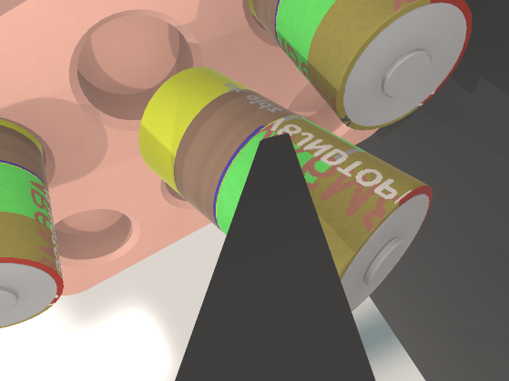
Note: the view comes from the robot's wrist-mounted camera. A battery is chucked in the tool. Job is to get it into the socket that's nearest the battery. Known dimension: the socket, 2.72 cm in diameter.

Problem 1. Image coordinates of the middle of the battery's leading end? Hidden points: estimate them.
[189, 125]
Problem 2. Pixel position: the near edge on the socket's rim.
[114, 24]
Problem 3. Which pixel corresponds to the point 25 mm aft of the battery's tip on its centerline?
[268, 180]
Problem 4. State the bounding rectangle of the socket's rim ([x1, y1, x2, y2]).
[78, 19, 195, 124]
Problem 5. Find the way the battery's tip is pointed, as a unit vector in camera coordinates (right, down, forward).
[-0.65, -0.54, 0.53]
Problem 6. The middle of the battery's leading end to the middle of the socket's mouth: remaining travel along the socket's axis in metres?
0.0157 m
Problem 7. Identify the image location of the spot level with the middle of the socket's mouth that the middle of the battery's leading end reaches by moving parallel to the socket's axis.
[169, 84]
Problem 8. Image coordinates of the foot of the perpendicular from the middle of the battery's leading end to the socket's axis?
[158, 119]
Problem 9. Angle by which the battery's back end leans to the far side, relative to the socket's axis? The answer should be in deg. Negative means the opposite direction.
-3
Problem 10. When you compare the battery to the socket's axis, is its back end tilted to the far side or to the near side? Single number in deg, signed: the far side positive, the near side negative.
-3
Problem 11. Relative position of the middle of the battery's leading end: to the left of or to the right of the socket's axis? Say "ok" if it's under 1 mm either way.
right
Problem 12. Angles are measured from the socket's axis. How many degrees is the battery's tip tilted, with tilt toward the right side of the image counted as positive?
-21°
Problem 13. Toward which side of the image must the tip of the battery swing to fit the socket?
Right
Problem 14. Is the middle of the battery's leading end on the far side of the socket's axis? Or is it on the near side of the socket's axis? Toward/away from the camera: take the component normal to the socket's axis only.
far side
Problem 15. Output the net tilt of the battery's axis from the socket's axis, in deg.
21
